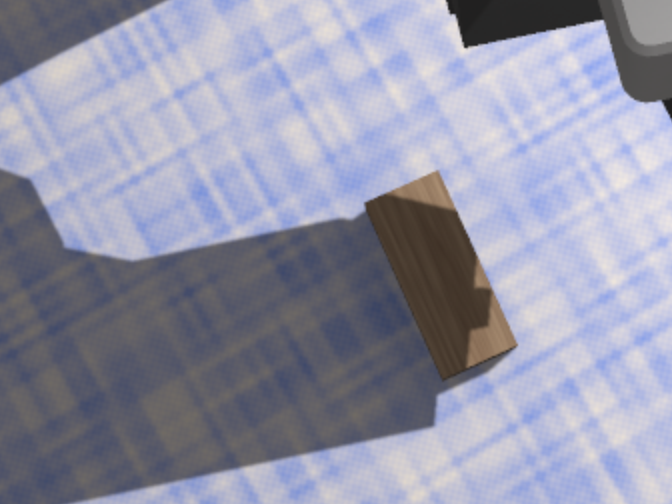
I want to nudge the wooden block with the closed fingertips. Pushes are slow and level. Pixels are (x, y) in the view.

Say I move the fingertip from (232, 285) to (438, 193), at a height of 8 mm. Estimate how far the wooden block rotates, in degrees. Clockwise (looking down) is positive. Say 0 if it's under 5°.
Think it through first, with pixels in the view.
In the view, it goes mostly right.
The center of mass is at (440, 276).
The push's line passes above the center of mass.
Pushing right, above the center of mass, turns it clockwise.
Answer: 41
